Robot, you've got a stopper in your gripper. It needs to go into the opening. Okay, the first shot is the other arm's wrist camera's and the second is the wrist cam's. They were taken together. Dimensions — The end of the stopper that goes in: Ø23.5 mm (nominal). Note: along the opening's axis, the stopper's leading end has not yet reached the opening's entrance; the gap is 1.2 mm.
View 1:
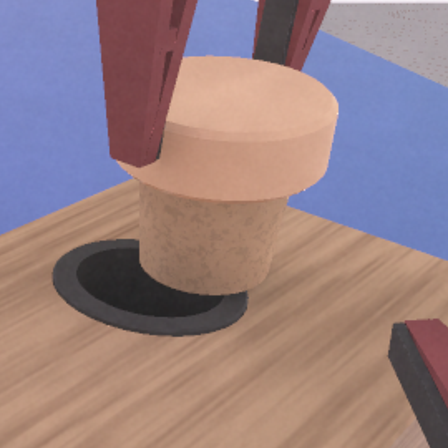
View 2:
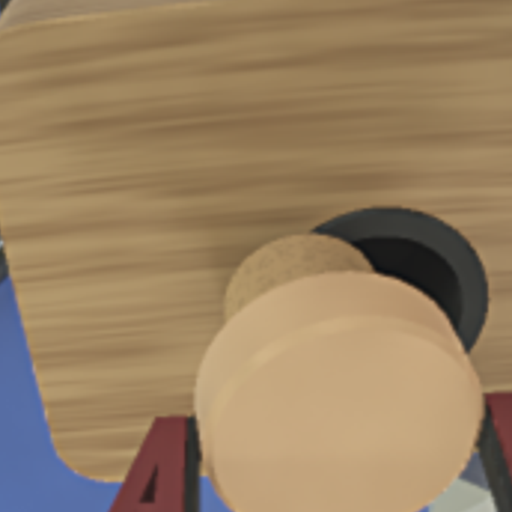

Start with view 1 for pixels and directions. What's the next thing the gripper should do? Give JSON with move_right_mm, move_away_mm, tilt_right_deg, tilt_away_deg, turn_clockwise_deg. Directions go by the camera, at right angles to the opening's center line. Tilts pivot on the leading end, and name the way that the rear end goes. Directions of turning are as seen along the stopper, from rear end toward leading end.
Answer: {"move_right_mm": -7.9, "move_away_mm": -8.1, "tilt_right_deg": 3, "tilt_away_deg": 5, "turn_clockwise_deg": 0}
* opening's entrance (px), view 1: (150, 280)
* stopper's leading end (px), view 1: (203, 260)
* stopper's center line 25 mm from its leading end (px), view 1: (222, 120)
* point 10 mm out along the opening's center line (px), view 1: (159, 224)
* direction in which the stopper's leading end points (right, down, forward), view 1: [0.01, 0.83, 0.56]
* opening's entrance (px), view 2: (379, 311)
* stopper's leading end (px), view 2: (301, 303)
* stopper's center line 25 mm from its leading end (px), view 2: (339, 417)
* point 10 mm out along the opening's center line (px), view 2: (389, 353)
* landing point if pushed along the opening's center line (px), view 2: (301, 298)
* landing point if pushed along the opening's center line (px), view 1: (201, 267)
